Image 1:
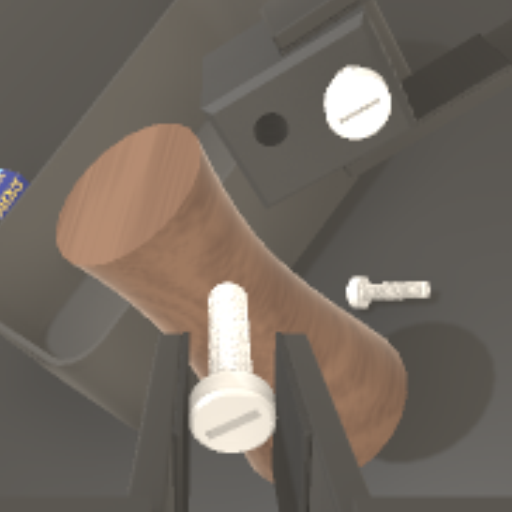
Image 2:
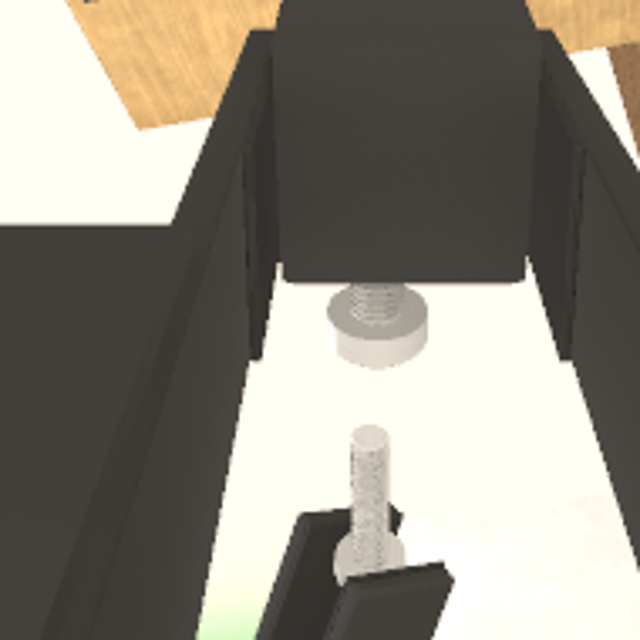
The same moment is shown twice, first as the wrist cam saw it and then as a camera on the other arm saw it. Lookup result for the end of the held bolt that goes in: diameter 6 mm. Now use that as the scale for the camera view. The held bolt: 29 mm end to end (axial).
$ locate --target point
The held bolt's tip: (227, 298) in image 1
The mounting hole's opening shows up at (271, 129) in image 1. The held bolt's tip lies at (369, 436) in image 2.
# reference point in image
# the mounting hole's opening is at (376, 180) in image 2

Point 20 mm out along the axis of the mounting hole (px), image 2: (376, 313)
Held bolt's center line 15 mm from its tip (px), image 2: (370, 510)
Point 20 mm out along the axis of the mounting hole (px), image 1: (277, 179)
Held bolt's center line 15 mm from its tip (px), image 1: (230, 359)
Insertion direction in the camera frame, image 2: [0.00, -0.91, -0.41]
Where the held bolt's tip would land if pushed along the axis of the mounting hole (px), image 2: (369, 143)
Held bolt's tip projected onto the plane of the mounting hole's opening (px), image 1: (223, 152)
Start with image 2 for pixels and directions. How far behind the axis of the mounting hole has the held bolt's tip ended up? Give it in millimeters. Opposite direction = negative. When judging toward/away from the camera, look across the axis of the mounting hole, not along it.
10
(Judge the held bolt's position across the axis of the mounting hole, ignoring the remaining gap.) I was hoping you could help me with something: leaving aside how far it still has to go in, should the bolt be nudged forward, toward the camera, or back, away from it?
forward
